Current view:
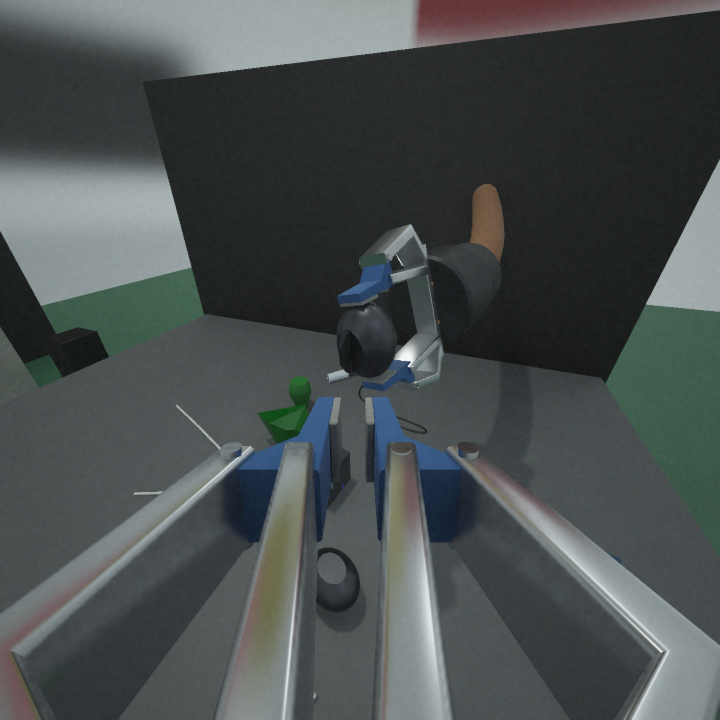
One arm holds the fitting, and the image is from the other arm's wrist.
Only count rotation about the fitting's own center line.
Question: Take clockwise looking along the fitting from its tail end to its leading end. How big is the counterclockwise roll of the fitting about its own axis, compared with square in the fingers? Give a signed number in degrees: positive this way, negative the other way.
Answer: 15
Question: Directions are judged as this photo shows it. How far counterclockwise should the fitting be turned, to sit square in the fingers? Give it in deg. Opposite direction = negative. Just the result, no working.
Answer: 15
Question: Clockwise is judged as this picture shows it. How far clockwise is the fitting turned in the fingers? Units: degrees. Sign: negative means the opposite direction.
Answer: 15
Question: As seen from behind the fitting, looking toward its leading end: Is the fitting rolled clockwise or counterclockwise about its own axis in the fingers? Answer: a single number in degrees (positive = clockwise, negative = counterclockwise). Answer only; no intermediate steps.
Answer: -15
